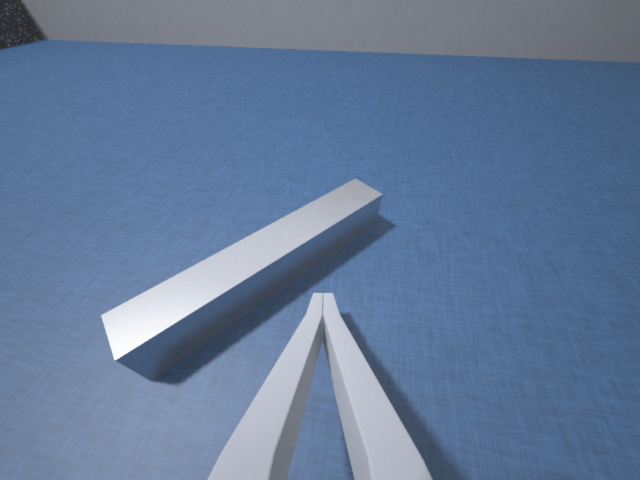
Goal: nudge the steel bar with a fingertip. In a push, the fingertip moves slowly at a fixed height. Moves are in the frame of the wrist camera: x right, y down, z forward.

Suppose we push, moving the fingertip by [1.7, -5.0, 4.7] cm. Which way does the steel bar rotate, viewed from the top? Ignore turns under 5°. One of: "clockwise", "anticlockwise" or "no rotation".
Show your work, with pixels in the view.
The push goes from [323, 304] to [347, 213].
In the view, it goes mostly up.
The center of mass is at [274, 258].
The push's line passes right of the center of mass.
Pushing up, right of the center of mass, turns it counterclockwise.
Answer: anticlockwise

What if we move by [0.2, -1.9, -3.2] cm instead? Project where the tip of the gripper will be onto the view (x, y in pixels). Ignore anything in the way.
[328, 276]

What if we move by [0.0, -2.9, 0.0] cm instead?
[323, 246]
